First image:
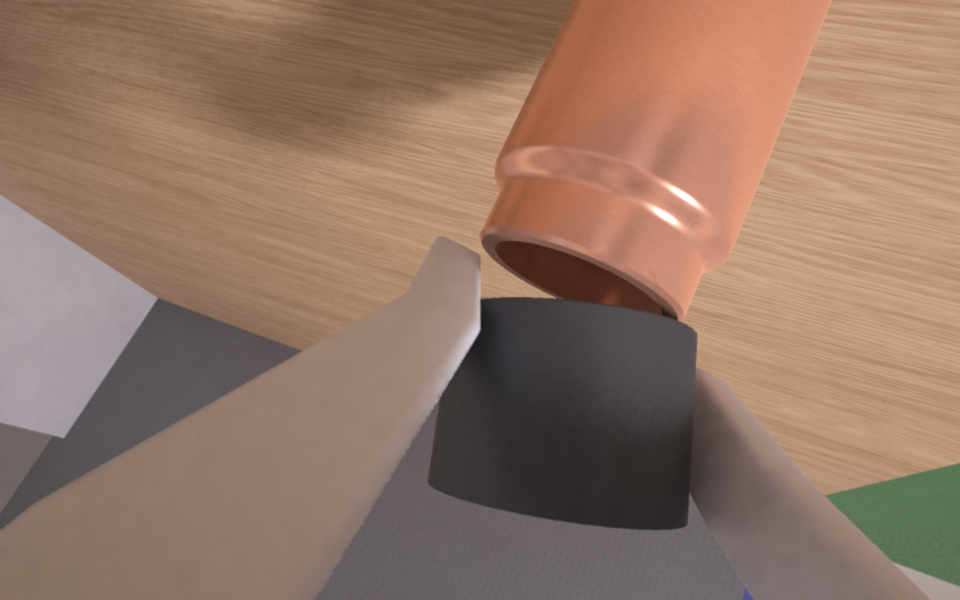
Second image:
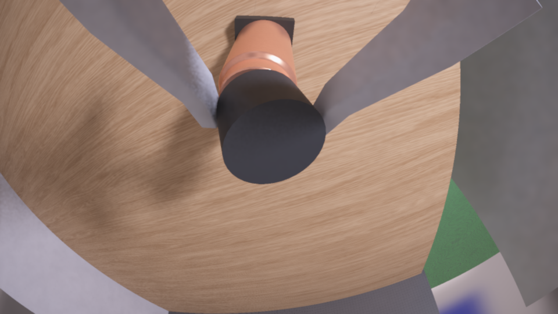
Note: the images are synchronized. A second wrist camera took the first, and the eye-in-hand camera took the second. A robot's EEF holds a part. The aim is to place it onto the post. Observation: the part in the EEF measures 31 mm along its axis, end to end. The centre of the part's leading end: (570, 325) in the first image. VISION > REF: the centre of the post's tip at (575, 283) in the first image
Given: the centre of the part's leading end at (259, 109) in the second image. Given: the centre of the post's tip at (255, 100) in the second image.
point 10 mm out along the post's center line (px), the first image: (554, 330)
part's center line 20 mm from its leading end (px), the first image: (559, 433)
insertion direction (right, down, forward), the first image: [0.42, -0.90, 0.14]
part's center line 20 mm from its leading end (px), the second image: (269, 131)
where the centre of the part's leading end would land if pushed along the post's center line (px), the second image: (260, 101)
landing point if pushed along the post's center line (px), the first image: (586, 289)
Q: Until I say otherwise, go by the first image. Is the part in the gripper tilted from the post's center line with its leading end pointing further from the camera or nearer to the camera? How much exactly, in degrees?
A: further, 1°
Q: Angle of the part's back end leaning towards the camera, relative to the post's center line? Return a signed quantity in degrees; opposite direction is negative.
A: 1
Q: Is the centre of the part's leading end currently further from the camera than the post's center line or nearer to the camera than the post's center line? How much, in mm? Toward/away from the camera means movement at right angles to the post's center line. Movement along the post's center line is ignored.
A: further, 1 mm
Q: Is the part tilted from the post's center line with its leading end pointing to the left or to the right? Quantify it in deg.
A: left, 17°
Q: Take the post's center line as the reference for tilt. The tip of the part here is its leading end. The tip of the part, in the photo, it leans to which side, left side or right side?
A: left
